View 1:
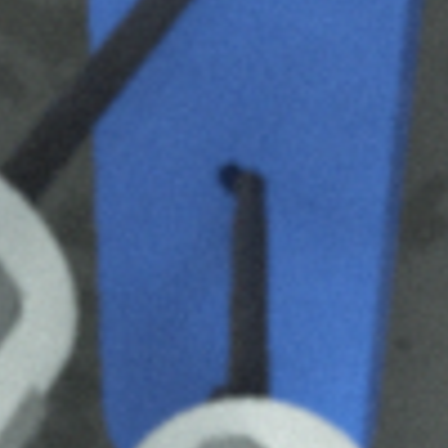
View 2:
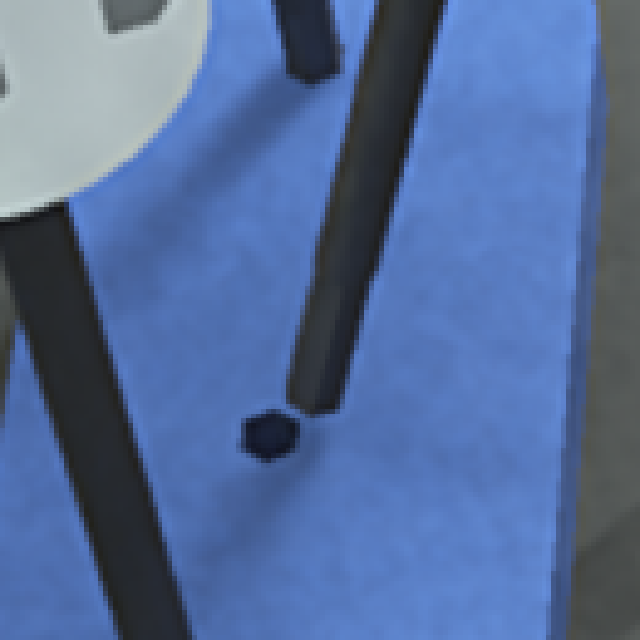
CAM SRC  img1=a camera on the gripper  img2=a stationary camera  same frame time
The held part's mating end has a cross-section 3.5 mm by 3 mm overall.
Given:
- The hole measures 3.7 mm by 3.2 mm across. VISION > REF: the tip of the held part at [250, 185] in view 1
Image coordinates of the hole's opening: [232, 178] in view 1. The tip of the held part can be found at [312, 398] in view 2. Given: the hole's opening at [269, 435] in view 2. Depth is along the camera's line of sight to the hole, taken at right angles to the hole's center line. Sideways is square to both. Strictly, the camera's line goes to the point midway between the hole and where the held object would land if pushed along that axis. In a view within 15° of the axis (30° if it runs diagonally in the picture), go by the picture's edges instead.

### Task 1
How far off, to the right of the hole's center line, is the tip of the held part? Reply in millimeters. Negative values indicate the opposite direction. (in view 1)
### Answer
1.8

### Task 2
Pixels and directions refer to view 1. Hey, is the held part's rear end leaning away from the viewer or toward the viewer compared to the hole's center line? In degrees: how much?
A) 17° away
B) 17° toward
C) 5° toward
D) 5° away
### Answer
B

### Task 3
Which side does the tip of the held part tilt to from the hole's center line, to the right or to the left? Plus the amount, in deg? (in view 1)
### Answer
left, 10°

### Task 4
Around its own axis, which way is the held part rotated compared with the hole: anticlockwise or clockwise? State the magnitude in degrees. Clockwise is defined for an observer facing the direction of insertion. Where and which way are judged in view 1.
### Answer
anticlockwise, 3°

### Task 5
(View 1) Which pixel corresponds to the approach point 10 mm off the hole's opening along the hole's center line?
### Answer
[201, 228]

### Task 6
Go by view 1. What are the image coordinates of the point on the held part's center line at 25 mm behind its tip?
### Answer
[249, 282]

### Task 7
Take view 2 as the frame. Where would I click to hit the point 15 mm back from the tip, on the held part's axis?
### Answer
[362, 195]

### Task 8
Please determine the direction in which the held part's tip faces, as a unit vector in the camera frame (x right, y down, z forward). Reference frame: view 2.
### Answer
[-0.21, 0.66, 0.72]

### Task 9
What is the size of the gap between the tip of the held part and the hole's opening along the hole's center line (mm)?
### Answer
2.2 mm

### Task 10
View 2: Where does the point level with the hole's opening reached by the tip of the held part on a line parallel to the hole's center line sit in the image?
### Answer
[317, 421]

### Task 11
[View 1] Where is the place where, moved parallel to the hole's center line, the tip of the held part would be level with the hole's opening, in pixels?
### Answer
[256, 174]

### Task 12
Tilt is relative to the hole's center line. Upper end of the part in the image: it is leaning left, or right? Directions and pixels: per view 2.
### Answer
right
